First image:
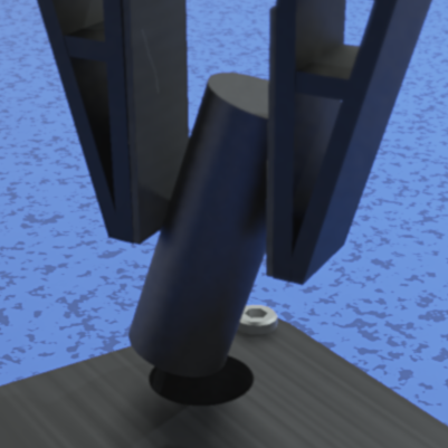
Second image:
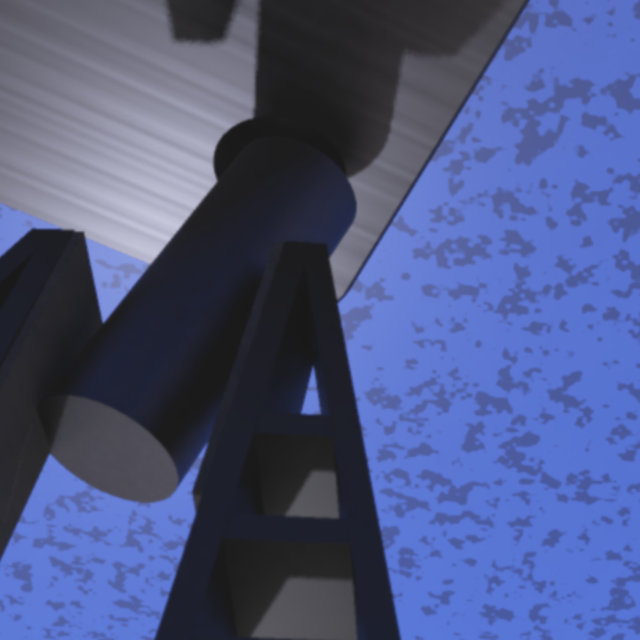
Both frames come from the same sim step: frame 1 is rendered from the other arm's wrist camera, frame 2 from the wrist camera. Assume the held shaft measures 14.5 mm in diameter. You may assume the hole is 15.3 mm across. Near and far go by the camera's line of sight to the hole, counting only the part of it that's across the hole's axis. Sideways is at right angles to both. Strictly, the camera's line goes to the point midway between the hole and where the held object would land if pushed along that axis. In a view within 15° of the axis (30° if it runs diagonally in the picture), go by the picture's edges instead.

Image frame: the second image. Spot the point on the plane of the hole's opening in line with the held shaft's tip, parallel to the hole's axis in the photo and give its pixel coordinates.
(305, 161)
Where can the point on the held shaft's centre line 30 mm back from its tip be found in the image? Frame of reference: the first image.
(240, 160)
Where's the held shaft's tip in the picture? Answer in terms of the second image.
(296, 188)
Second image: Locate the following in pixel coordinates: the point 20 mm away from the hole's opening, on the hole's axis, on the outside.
(243, 283)
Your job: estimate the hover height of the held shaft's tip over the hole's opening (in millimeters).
5.3 mm
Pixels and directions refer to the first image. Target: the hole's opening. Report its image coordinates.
(201, 377)
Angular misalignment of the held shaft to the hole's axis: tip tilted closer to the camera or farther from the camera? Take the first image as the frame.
farther
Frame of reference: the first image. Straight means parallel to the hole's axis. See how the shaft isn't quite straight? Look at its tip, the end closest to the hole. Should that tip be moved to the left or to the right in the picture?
Right
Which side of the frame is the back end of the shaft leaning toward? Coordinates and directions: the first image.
Right
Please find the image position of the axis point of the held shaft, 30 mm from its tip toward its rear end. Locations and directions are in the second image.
(157, 379)
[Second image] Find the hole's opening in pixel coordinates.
(280, 171)
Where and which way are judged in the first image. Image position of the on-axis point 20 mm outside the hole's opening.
(202, 251)
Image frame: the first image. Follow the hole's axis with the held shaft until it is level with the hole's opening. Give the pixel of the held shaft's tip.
(177, 377)
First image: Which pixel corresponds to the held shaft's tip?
(177, 345)
